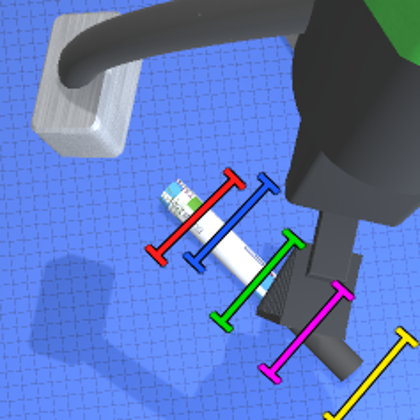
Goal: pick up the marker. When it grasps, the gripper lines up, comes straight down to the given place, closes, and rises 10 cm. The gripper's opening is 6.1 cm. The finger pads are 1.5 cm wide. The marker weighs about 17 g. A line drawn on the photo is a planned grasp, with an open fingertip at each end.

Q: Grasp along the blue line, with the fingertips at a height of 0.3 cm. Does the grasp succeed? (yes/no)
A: yes
